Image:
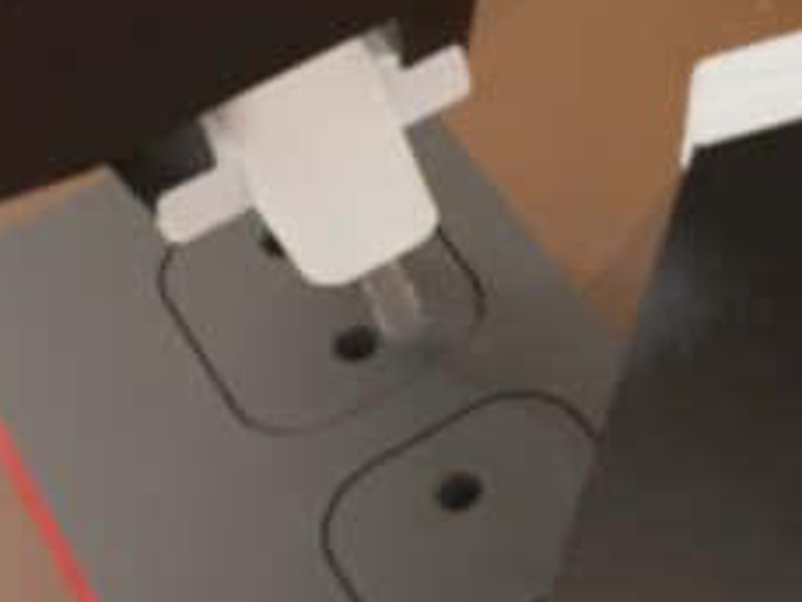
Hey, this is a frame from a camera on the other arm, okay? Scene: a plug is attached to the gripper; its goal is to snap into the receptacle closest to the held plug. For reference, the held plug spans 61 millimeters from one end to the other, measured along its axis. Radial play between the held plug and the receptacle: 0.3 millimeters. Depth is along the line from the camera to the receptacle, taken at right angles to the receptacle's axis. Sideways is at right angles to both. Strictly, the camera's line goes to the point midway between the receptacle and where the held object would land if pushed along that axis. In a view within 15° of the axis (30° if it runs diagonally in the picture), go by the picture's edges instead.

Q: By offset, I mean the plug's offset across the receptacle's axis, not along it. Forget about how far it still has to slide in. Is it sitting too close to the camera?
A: Yes
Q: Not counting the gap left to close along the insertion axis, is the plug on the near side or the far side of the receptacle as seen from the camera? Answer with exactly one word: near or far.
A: near
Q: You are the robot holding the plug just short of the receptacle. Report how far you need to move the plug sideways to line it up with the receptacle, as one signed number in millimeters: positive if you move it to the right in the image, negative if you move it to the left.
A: -5 mm
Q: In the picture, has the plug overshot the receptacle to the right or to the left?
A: It has overshot to the right.
